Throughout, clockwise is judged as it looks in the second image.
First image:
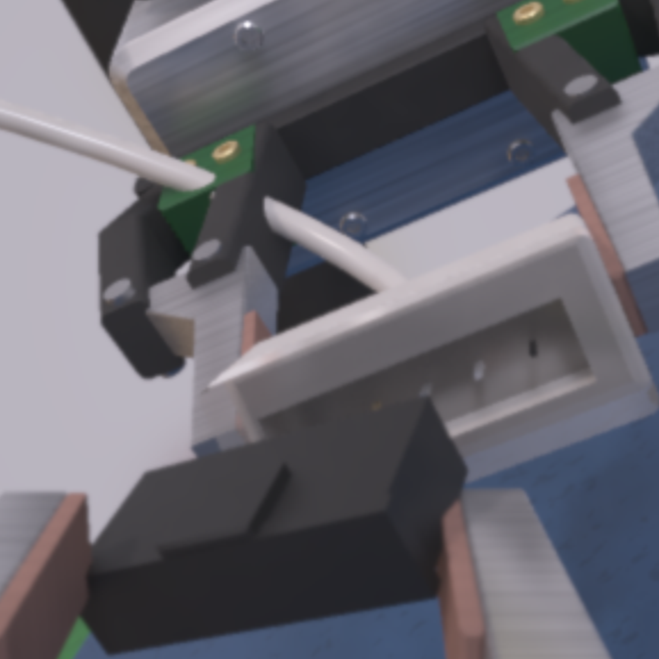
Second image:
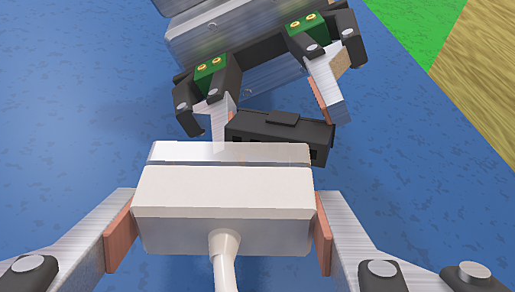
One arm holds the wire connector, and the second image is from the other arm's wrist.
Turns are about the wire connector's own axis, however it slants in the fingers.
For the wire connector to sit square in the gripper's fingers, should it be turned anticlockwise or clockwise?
anticlockwise
